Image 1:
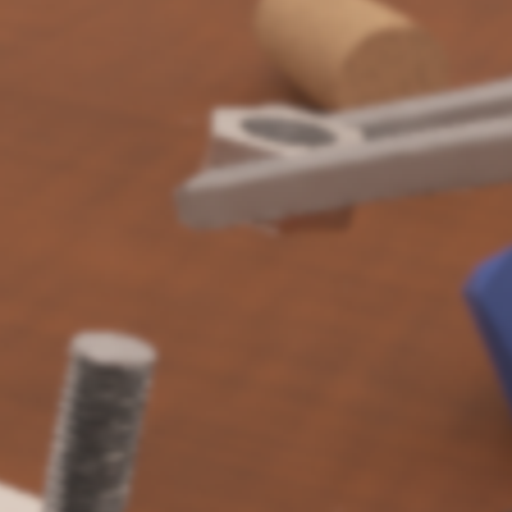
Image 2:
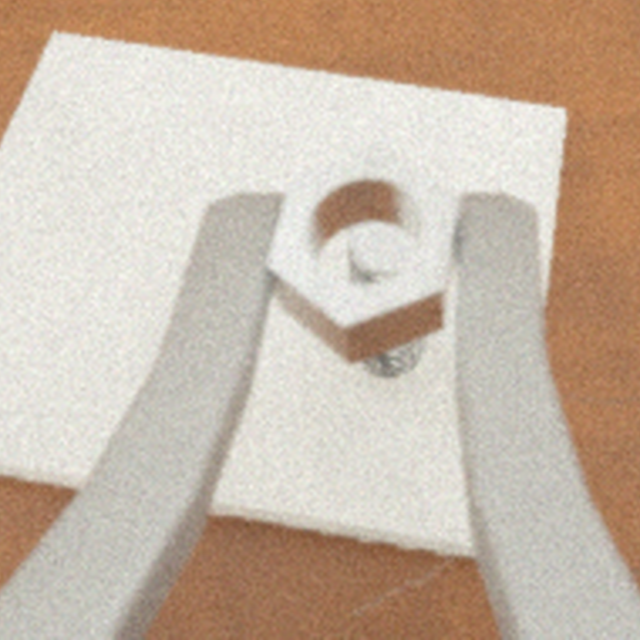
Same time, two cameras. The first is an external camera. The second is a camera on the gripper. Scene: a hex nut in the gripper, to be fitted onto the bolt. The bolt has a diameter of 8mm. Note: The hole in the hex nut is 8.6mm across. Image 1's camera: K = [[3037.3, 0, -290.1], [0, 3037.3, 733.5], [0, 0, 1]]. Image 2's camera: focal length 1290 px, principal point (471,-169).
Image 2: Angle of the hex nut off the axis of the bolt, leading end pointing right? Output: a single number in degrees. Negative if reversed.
3
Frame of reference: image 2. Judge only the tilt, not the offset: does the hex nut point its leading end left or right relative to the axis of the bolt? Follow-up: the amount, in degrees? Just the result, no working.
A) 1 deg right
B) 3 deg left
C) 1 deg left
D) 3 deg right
D
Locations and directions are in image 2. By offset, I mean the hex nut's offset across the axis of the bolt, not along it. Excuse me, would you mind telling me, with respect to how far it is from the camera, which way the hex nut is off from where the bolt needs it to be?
Too near the camera
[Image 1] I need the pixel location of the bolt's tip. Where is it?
(114,346)
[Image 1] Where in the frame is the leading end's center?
(273,207)
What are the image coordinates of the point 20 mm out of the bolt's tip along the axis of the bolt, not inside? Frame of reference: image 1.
(156,131)
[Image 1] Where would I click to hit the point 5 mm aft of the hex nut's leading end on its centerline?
(284,151)
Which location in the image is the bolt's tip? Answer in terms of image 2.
(388,233)
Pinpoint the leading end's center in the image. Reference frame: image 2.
(370,273)
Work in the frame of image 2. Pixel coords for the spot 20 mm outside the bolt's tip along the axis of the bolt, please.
(388,112)
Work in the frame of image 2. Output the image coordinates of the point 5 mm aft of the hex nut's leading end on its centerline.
(366,241)
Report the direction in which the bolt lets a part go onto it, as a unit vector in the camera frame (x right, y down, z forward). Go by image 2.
[-0.05, 0.72, 0.70]
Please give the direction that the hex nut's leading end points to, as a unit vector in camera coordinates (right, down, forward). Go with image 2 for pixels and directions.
[0.00, 0.72, 0.70]
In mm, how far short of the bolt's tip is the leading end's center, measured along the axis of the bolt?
16.3 mm
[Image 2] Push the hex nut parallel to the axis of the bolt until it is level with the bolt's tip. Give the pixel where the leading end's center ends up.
(372,363)
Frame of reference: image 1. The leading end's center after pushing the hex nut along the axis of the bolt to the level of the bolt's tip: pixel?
(235,384)
